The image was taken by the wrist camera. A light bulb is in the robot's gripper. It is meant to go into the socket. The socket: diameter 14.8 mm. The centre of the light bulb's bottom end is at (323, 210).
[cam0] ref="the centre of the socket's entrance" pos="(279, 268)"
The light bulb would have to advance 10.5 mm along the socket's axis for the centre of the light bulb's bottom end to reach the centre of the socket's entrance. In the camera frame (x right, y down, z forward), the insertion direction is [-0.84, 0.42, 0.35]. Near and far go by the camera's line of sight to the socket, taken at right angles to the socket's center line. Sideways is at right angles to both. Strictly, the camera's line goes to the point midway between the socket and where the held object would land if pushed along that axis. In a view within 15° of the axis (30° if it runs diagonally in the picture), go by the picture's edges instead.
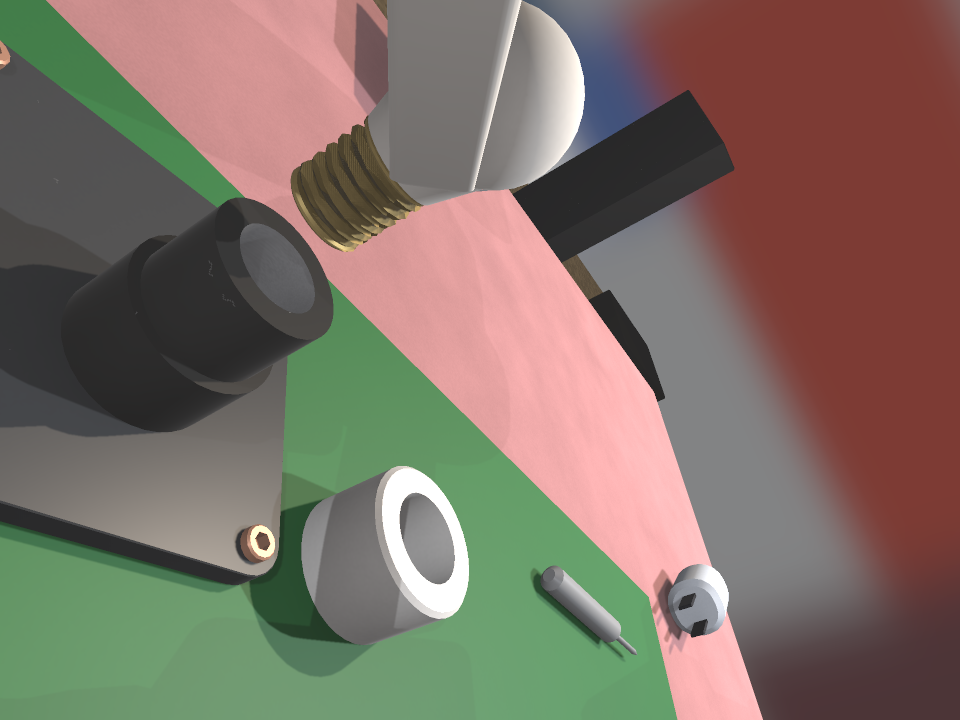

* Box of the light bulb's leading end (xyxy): [288, 168, 354, 253]
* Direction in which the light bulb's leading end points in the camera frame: [-0.84, 0.42, 0.35]
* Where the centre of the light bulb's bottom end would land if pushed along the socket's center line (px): (269, 246)
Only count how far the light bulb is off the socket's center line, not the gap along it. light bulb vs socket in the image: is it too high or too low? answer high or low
high
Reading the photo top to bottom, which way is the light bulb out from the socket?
Toward the top
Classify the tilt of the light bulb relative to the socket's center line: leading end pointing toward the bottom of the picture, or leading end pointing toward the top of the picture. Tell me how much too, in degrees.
0°
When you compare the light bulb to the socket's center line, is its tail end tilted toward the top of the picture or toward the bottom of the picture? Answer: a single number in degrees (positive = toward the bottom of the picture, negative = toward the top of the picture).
0
